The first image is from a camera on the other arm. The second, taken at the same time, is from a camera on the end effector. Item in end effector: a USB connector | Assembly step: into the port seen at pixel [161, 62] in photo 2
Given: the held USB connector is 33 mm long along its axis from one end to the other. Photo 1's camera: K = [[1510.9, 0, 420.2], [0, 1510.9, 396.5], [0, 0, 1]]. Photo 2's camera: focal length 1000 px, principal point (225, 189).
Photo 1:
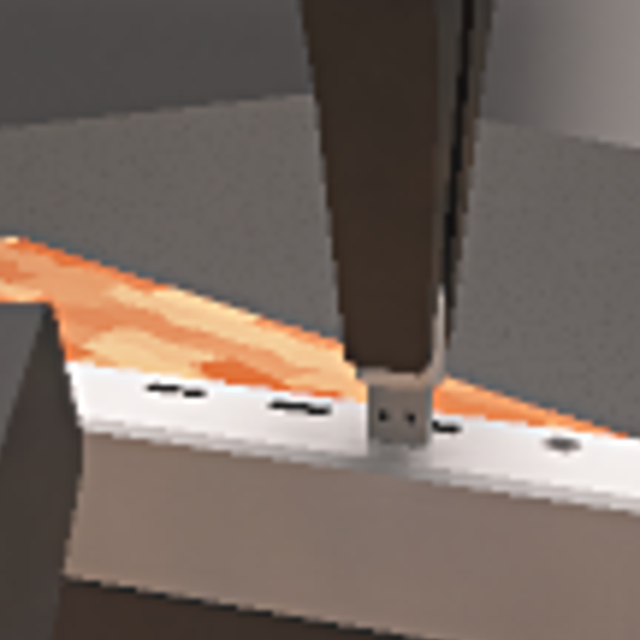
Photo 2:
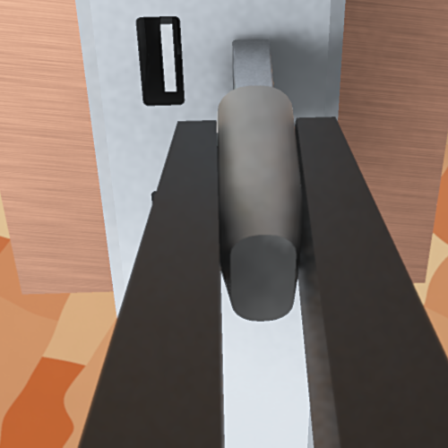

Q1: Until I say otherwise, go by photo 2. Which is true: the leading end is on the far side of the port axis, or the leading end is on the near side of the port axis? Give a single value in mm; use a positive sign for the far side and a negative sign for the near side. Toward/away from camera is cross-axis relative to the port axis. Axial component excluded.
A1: 2.3

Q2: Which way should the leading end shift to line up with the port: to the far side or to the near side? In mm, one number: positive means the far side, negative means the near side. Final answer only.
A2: -2.3

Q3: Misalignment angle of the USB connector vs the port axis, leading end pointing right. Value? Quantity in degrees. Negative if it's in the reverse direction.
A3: 0

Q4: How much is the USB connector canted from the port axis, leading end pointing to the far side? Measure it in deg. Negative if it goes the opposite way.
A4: -2

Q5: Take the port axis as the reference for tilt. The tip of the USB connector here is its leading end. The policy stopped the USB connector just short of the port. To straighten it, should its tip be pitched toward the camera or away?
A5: Its tip should be pitched away from the camera.

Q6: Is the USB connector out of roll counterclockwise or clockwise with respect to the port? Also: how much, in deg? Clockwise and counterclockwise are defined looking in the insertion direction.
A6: 0 degrees

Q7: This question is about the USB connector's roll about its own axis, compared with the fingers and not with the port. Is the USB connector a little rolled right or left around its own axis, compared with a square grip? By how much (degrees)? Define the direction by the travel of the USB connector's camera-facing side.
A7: 0 degrees

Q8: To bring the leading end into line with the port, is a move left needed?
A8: Yes
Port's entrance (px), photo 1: (427, 425)
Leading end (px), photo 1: (399, 441)
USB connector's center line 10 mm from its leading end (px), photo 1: (399, 390)
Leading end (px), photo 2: (251, 79)
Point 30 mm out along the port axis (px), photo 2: (151, 227)
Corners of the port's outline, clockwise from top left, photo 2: (135, 17), (180, 15), (185, 105), (143, 106)
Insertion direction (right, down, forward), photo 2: [-0.02, -0.64, 0.77]
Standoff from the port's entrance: 0.4 mm
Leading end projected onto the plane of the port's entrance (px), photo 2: (250, 77)
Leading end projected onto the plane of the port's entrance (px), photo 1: (399, 442)

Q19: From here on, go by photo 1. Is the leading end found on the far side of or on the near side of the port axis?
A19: Near side

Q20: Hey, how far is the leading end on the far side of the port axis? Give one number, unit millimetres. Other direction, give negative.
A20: -9.9
